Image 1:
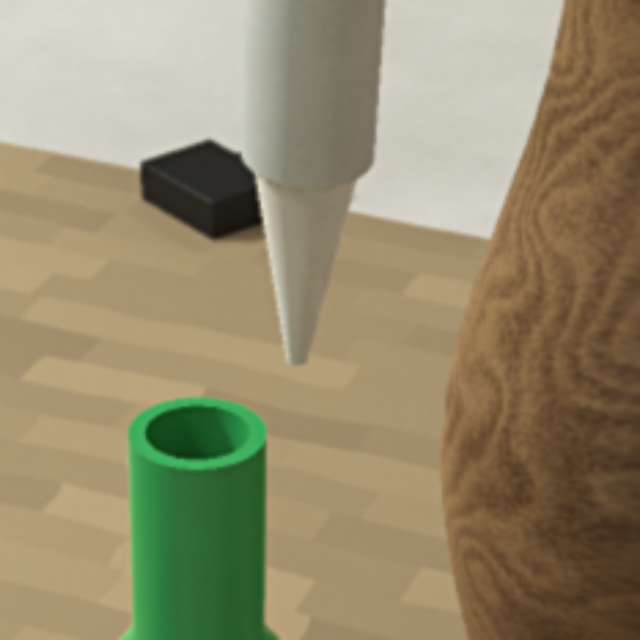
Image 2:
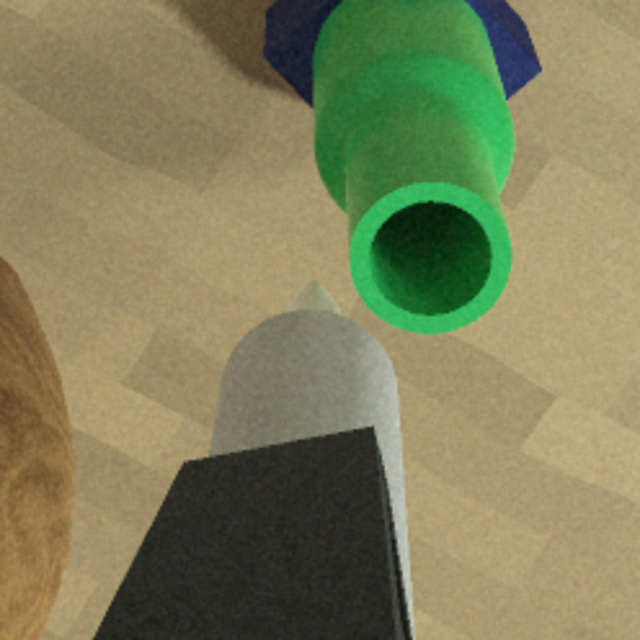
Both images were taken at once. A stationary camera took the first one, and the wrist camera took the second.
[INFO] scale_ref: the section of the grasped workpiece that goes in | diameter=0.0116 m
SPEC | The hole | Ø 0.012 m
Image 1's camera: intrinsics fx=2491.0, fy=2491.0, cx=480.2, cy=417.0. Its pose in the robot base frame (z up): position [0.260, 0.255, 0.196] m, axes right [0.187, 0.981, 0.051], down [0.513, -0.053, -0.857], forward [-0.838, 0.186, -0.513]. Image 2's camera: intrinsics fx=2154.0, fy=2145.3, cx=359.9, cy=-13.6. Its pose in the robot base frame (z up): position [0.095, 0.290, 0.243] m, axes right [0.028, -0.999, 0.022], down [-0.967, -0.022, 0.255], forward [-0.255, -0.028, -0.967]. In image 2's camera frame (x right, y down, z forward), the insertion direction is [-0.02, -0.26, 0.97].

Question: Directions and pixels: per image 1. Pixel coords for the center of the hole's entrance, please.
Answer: (197, 432)
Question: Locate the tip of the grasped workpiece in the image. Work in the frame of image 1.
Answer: (297, 360)
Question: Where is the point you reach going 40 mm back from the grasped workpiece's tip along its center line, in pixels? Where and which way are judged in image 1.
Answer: (313, 47)
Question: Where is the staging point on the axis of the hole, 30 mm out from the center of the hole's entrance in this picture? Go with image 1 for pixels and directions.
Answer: (195, 196)
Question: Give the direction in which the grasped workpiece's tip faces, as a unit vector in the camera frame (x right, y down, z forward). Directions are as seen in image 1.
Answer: [-0.09, 0.80, 0.59]
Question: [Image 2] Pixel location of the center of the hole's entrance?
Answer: (430, 258)
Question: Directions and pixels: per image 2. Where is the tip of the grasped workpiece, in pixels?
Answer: (313, 293)
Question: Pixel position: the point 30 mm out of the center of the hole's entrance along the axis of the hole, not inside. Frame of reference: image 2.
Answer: (449, 393)
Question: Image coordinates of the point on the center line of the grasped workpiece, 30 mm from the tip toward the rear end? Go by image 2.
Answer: (308, 406)
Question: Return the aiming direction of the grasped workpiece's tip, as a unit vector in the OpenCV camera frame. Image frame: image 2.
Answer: [-0.01, -0.16, 0.99]
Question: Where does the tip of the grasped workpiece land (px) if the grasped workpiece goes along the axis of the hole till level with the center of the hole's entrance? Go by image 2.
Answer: (313, 258)
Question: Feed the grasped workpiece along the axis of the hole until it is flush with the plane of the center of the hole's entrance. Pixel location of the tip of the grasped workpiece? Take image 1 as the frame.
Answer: (296, 426)
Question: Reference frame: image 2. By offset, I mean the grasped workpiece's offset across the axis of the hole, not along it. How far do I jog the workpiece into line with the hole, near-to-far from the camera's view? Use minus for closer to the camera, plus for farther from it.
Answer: +0.9 mm
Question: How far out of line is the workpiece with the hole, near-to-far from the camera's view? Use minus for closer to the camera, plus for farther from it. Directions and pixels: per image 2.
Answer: -0.9 mm
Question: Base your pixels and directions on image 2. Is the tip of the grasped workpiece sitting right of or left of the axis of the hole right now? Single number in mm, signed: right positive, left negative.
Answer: -11.4
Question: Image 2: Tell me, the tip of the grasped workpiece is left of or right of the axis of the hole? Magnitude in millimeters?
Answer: Left, 11.4 mm
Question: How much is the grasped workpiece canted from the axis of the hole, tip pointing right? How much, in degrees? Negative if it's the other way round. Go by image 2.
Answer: 0
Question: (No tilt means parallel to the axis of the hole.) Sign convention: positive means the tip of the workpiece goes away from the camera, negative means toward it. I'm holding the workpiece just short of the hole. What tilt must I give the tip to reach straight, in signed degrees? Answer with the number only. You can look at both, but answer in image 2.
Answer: -6
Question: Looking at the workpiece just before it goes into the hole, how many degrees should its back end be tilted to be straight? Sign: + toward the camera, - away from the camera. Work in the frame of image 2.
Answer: -6°
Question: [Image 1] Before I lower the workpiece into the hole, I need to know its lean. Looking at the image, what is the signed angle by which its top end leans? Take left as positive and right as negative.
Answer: -2°
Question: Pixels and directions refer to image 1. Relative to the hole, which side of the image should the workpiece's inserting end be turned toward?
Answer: Right
